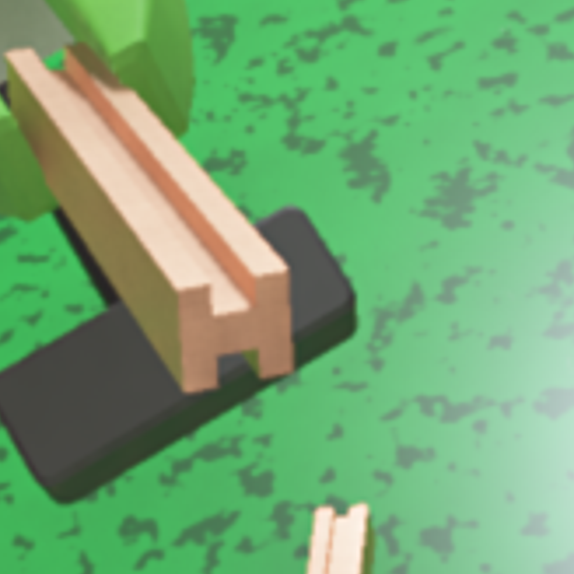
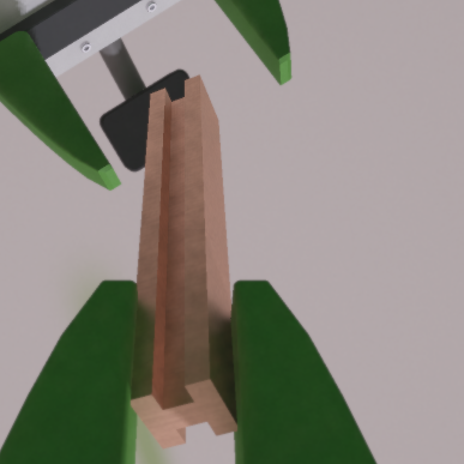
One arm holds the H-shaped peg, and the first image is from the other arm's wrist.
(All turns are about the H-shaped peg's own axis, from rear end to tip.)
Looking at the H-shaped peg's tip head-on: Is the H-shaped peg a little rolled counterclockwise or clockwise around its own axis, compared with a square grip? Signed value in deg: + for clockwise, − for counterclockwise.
22

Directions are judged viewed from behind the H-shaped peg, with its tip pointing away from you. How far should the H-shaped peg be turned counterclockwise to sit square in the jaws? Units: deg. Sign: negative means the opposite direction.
-22
